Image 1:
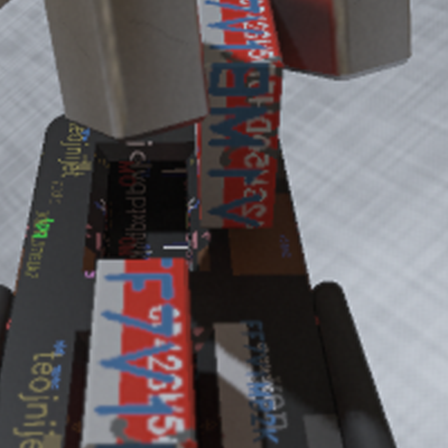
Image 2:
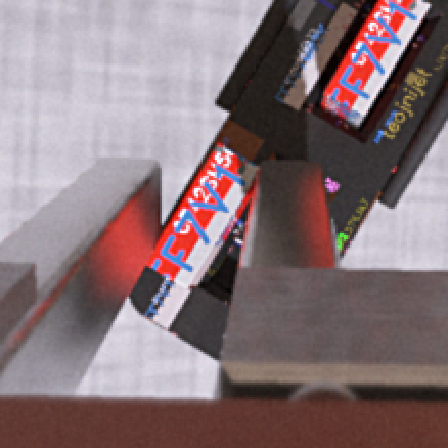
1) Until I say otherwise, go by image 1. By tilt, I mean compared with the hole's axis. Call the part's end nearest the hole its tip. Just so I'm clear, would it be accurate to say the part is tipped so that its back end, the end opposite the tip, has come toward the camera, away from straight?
Yes

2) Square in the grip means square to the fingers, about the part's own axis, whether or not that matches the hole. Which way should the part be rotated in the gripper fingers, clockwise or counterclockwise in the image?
Counterclockwise

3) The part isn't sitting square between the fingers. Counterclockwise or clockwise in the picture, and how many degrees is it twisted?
Clockwise, 30°

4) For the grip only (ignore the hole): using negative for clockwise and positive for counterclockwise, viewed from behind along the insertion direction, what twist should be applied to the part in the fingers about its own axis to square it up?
30°

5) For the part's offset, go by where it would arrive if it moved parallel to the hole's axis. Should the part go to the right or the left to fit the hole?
It should go to the left.

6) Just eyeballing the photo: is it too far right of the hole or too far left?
It's too far right.

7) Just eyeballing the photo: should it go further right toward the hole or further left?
It should go further left.

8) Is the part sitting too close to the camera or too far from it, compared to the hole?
Too far

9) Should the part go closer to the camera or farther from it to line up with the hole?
Closer
